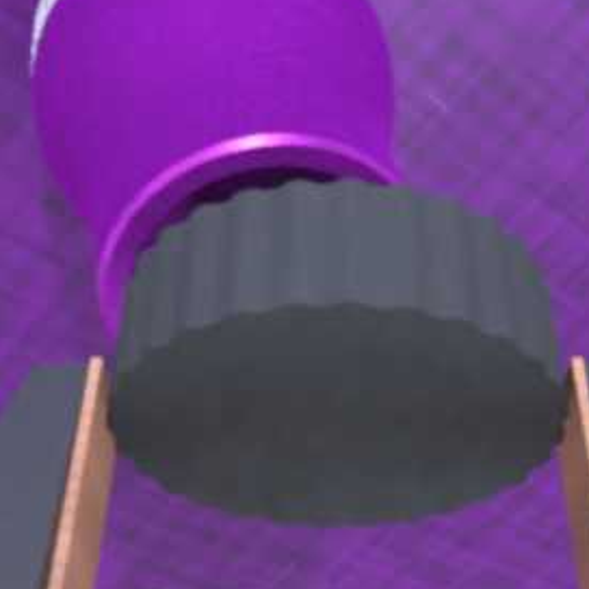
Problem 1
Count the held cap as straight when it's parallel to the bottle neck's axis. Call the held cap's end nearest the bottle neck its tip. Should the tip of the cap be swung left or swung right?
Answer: It should be swung left.

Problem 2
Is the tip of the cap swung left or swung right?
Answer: It's swung right.

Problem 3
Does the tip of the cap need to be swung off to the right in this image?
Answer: No.

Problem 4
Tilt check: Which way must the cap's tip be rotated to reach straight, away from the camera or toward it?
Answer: The tip must be rotated 14° away from the camera.

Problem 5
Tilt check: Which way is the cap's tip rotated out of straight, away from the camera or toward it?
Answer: The tip is rotated 14° toward the camera.

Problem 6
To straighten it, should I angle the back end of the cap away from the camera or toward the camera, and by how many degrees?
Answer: Toward the camera, 14 degrees

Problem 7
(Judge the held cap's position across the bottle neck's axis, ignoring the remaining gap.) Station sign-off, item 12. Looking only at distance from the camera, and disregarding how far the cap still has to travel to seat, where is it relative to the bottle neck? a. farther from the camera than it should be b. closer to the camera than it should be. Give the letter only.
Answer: b

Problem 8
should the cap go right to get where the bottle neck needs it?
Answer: no
